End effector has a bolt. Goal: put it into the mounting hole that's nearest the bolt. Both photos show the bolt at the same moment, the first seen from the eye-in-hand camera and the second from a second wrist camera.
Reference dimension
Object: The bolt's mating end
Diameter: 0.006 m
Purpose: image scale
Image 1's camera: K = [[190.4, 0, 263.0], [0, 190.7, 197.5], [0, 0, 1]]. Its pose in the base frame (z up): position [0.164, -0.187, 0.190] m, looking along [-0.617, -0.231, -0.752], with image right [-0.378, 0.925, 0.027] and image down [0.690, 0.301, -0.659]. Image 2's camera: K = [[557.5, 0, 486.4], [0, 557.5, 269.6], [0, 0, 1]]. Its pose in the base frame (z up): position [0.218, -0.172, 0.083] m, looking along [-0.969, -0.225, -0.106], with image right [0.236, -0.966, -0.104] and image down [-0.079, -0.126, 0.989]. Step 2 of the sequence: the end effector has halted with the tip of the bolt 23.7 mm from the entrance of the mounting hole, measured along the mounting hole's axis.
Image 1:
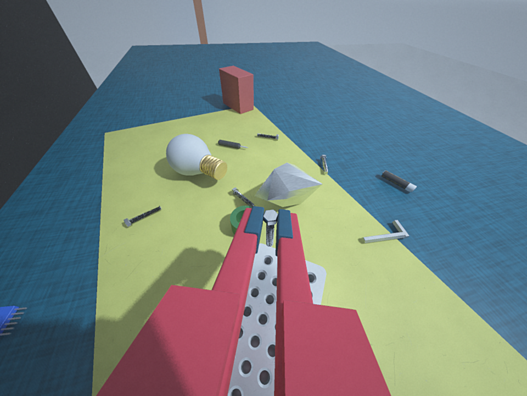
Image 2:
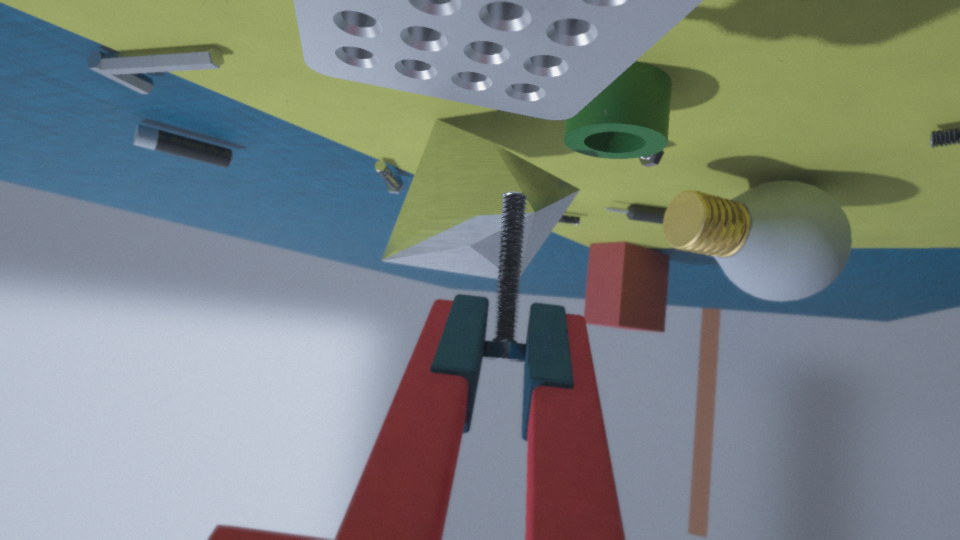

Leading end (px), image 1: [269, 243]
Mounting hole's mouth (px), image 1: [267, 260]
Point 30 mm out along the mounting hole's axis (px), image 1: [269, 243]
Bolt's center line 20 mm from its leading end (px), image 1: [270, 230]
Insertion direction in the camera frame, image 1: [-0.03, 0.66, 0.75]
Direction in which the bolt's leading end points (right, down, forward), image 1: [0.00, 0.66, 0.76]
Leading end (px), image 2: [514, 194]
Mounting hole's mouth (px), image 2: [525, 92]
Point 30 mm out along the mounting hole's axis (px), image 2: [512, 217]
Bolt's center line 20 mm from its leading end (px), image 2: [509, 278]
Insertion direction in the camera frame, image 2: [0.10, -0.99, 0.11]
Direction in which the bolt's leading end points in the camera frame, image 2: [0.07, -0.99, 0.12]
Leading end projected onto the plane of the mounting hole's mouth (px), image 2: [524, 98]
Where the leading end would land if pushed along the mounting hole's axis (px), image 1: [268, 256]

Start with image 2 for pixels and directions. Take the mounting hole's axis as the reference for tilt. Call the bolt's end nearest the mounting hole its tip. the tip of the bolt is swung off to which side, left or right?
left

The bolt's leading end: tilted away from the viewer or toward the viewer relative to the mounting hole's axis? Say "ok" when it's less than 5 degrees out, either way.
ok

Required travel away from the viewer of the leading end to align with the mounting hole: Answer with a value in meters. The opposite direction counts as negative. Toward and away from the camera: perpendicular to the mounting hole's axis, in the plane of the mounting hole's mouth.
-0.0036

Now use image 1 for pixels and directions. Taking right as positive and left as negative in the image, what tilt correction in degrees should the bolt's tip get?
-2°

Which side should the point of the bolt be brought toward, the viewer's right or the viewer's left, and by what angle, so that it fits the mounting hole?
The viewer's left, 2°
